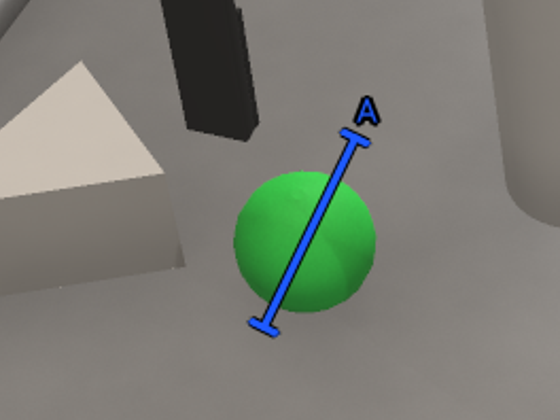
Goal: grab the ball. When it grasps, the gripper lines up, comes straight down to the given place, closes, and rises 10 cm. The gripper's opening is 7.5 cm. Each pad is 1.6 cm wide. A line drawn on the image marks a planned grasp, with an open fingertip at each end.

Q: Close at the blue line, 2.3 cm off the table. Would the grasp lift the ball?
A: Yes.
